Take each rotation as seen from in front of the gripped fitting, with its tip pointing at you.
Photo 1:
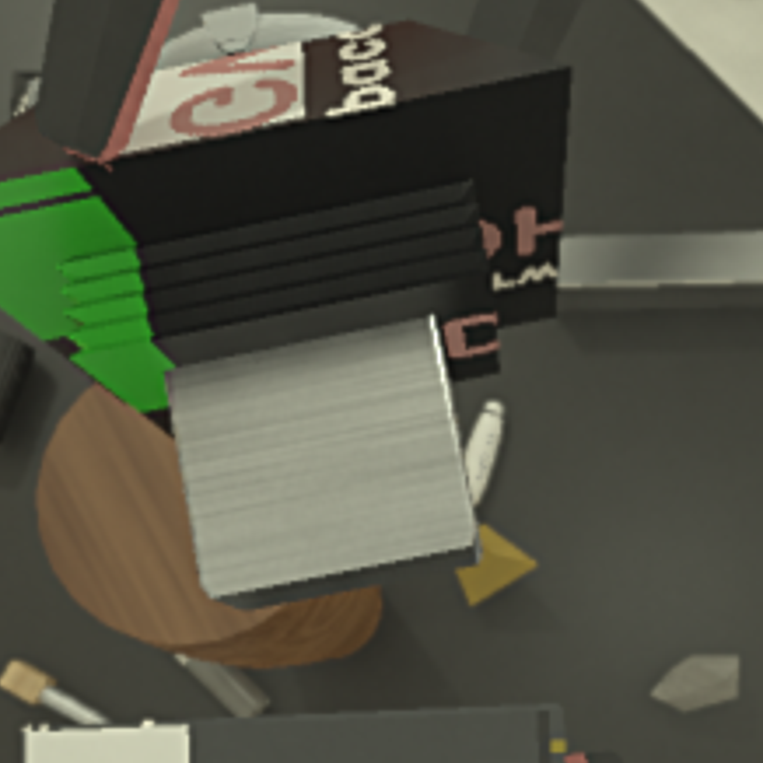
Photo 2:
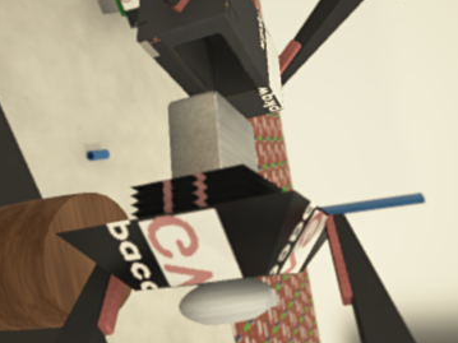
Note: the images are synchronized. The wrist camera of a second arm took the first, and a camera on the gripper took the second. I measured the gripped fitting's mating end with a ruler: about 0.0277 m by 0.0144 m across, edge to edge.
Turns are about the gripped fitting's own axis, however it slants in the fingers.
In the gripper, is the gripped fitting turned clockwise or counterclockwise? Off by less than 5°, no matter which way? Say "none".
Clockwise

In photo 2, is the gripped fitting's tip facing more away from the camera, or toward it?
Away
